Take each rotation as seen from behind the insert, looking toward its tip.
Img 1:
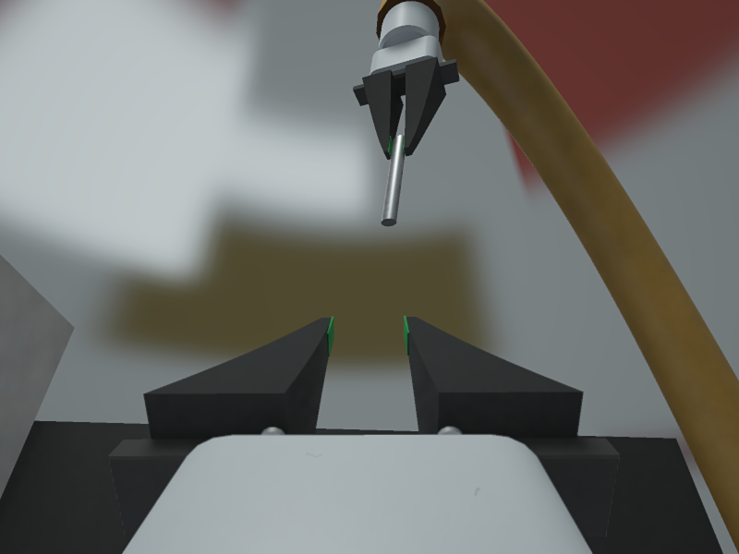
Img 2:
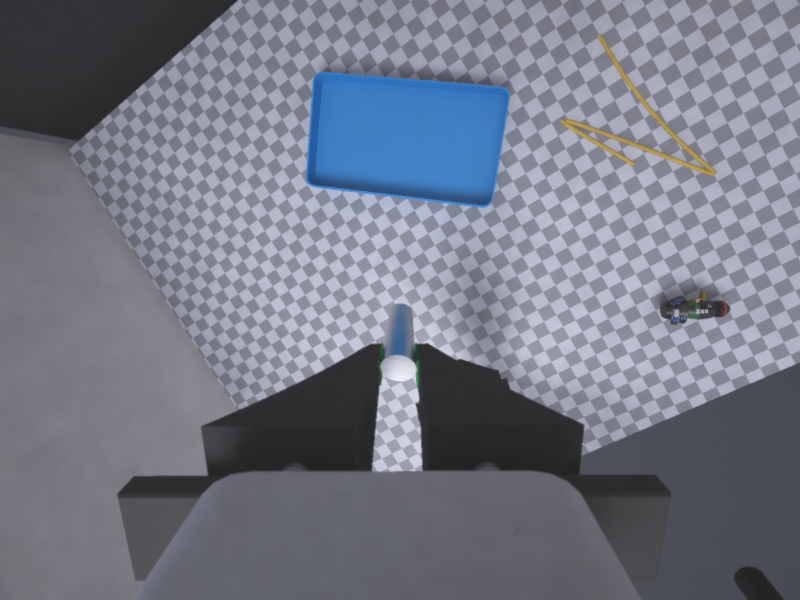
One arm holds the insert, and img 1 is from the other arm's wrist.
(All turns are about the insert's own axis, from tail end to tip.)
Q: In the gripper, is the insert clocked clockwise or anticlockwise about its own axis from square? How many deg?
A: 10° clockwise
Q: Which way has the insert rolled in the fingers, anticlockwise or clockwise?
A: Clockwise
